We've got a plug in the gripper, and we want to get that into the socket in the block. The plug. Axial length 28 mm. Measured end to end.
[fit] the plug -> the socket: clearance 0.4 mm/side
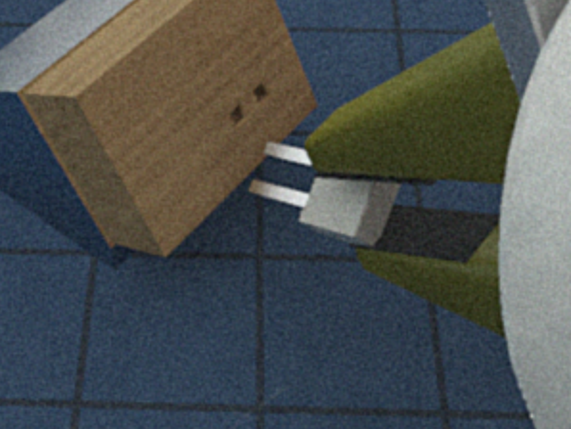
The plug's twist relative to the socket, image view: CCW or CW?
CCW

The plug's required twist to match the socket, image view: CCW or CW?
CW

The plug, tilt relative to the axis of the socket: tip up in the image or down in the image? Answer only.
Up

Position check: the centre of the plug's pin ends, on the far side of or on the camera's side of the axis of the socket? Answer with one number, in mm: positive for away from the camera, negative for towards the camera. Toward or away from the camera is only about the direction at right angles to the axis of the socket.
-4.7

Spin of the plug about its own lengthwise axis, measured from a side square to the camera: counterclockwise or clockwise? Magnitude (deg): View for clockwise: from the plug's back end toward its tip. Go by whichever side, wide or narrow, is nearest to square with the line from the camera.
Clockwise, 11°

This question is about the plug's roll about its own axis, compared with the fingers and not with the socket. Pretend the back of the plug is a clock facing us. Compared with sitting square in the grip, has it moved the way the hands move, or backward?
It has moved backward, 32°.

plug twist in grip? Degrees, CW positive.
-32°

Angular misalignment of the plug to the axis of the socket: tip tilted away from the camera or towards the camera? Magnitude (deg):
Towards, 8°

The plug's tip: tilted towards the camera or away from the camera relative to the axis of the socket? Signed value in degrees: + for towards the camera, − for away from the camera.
8

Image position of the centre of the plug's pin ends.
[261, 168]

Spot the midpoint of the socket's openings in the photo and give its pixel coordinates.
[250, 104]

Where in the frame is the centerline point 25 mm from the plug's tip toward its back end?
[370, 196]

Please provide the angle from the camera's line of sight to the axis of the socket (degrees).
45°

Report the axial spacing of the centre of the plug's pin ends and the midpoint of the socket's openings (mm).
9.7 mm

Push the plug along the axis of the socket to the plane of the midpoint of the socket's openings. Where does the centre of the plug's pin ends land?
[227, 163]

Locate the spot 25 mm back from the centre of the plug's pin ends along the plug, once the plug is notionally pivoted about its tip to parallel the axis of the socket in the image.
[361, 182]
